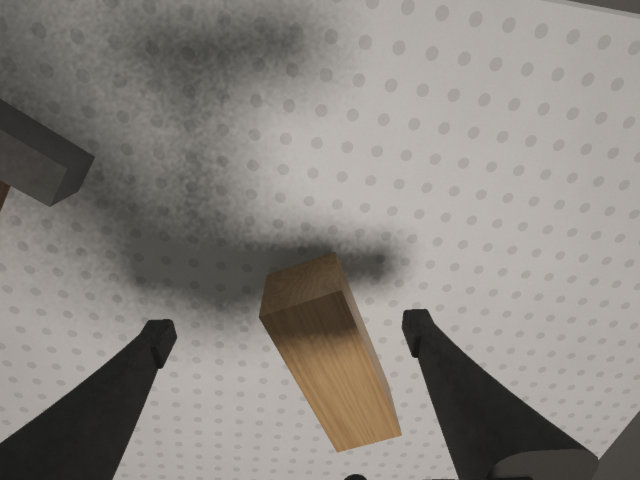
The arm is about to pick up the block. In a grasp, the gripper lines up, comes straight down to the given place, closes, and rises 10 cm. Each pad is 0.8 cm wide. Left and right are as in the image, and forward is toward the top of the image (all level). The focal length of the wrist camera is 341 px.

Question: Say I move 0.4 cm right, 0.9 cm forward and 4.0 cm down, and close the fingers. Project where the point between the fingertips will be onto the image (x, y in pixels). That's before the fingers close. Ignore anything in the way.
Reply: (300, 256)

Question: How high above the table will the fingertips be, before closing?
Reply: 1.1 cm

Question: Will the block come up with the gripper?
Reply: No

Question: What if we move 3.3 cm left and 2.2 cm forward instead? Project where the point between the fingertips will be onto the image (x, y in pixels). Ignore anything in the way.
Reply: (197, 280)

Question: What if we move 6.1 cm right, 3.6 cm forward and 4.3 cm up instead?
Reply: (522, 321)

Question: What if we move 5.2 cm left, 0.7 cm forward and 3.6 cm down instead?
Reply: (184, 265)
